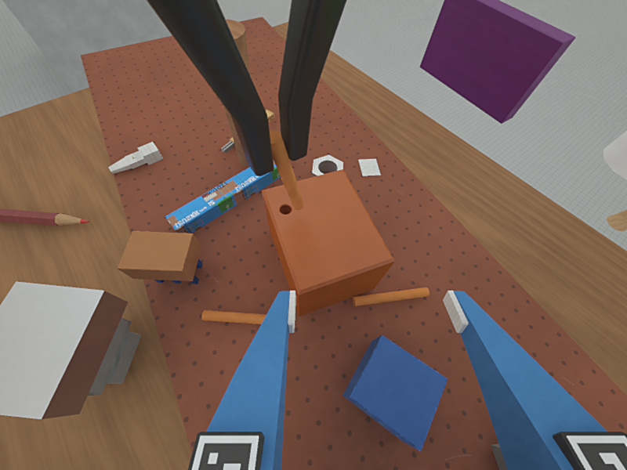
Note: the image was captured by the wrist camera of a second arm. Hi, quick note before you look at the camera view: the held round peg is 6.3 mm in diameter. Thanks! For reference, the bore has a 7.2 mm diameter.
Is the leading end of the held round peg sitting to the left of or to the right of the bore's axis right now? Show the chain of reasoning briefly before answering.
Lower end at (298, 205), bore at (285, 209)
Gap along the axis ≈ 11.3 mm
Pushed straight in, it lands at (298, 216)
Its miss has a component of 13.0 px right
Scale that way ≈ 1.68 px/mm
Offset = 13.0 / 1.68 = 7.7 mm
Answer: right
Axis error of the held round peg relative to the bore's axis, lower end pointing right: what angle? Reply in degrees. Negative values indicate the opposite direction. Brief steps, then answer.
Lower end at (298, 205)
50 mm back along its center line: (274, 141)
If it were straight, that would be at (297, 130)
The difference has a component of 23.6 px left
At about 2.59 px/mm, that's 23.6 / 2.59 = 9.1 mm
Its upper end leans asin(9.1 / 50) = 10° that way, so its lower end points right
Answer: 10
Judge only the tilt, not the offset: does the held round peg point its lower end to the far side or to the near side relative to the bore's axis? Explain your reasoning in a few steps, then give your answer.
If it were straight, the held round peg would be seen about 36° from end-on
It's seen about 31° from end-on
Its upper end leans 36 - 31 = 5° to the near side, so its lower end points to the far side
Answer: far side
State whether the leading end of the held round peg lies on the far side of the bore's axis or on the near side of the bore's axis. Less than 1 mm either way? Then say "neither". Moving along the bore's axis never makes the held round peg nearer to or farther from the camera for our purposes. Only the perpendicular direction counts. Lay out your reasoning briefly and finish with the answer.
Lower end at (298, 205), bore at (285, 209)
Gap along the axis ≈ 11.3 mm
Pushed straight in, it lands at (298, 216)
Its miss has a component of 7.9 px to the near side
Scale that way ≈ 1.39 px/mm
Offset = 7.9 / 1.39 = 5.7 mm
Answer: near side
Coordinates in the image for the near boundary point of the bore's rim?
(285, 214)
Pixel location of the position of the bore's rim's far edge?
(285, 204)
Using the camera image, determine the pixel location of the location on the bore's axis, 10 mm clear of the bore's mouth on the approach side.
(284, 198)
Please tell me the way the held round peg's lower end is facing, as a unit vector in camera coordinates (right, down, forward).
[0.14, 0.38, 0.92]
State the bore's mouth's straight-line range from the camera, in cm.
16.2 cm
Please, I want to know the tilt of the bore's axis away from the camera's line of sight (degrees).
35°
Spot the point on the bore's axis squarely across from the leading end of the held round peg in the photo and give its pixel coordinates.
(284, 197)
